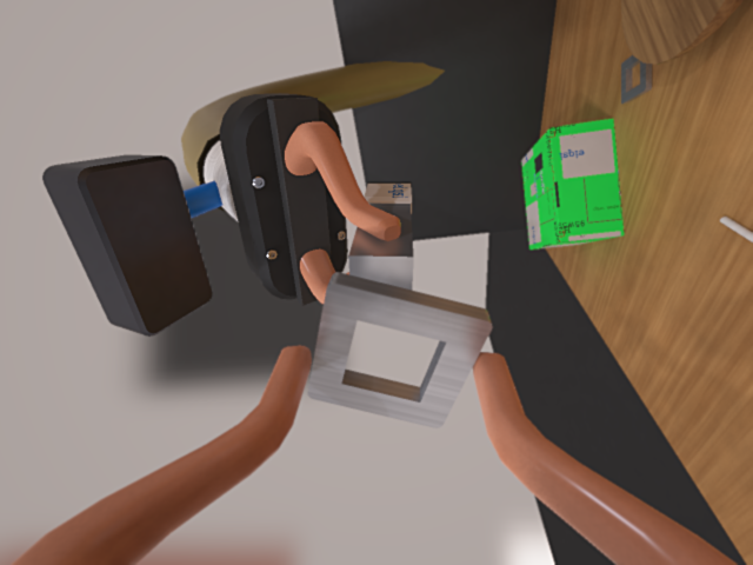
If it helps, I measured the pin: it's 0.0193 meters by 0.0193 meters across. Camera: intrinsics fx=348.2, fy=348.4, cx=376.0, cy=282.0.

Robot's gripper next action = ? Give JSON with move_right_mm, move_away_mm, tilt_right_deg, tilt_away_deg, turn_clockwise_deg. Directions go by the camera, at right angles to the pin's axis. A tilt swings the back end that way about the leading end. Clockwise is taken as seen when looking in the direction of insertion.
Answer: {"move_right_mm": -4.3, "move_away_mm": -3.9, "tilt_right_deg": 2, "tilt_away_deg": 1, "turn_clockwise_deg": -14}

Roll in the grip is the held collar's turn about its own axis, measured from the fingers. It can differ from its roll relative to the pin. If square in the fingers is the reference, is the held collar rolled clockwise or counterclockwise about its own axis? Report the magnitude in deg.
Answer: clockwise, 14°

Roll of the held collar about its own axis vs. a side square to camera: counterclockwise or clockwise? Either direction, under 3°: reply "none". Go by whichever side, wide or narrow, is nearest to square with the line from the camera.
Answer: clockwise
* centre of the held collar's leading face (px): [392, 349]
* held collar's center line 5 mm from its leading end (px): [390, 363]
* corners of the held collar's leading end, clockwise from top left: [332, 269], [490, 309], [439, 413], [311, 382]
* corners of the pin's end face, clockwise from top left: [348, 255], [413, 257], [411, 310], [351, 309]
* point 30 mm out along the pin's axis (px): [374, 350]
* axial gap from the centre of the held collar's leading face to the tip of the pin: 24.8 mm
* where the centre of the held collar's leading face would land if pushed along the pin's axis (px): [394, 296]
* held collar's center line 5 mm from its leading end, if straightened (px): [391, 363]
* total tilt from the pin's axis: 2°
